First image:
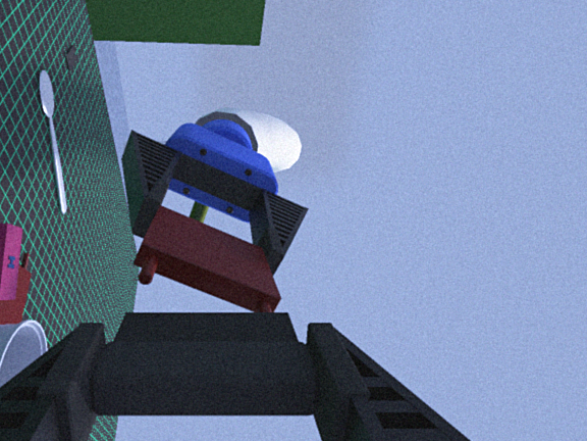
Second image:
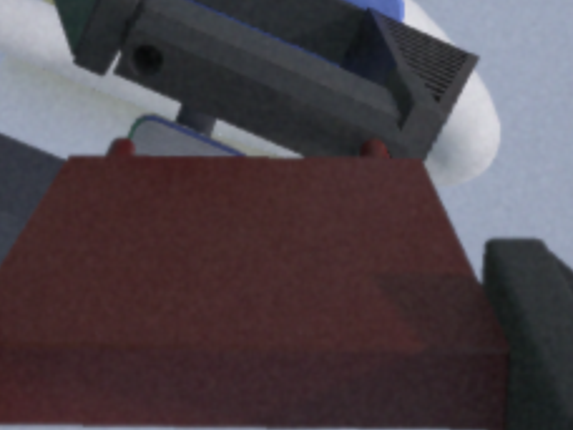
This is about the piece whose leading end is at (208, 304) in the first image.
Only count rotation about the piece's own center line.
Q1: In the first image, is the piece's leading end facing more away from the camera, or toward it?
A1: toward
